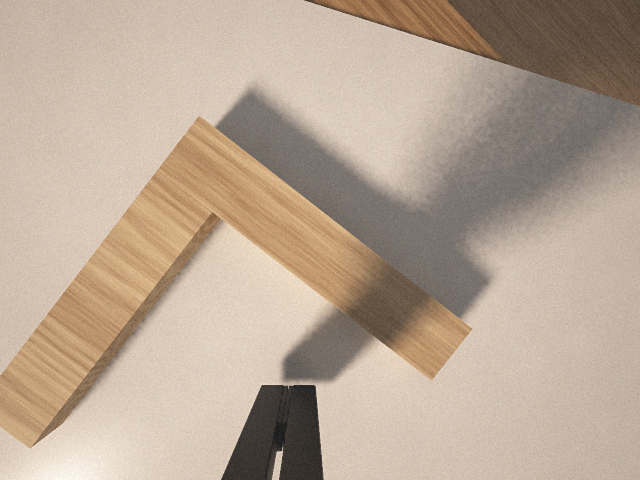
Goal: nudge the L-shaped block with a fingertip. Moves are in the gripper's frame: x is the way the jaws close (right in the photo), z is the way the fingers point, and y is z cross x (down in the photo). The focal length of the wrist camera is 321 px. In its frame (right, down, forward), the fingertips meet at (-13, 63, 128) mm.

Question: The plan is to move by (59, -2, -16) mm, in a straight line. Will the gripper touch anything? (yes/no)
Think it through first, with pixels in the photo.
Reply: Path of the gripper's tip: (288, 397) to (452, 417)
Height above the table: 7 mm to 23 mm
Nothing is in the way.
Answer: no
